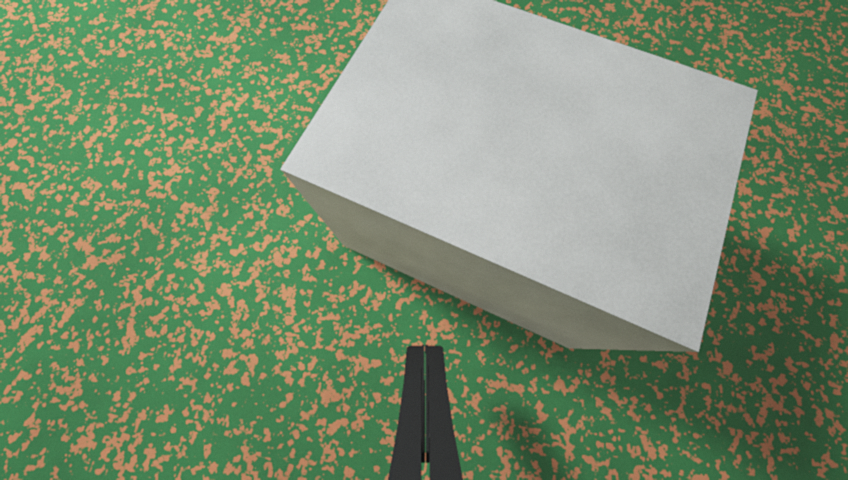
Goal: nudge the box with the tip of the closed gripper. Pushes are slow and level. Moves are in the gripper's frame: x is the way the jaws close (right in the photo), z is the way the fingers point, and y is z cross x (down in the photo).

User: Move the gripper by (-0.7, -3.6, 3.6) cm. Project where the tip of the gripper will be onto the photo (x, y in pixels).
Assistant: (405, 213)

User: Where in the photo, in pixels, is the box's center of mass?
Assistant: (499, 187)

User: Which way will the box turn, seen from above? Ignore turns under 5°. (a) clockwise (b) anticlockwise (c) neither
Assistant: a
